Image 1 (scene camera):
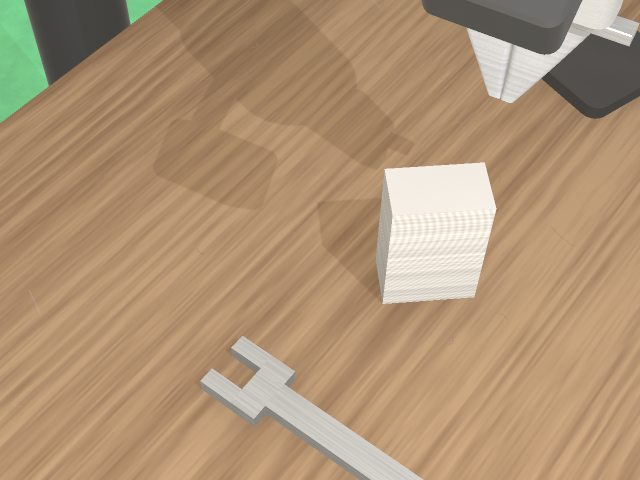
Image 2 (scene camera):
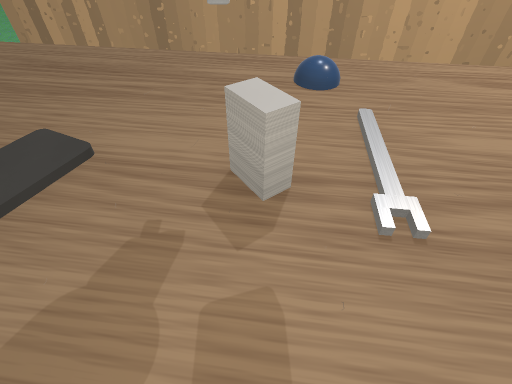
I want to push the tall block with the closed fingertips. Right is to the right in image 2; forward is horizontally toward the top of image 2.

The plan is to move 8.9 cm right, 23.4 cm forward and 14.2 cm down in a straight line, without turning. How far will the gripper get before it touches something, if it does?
About 25.1 cm
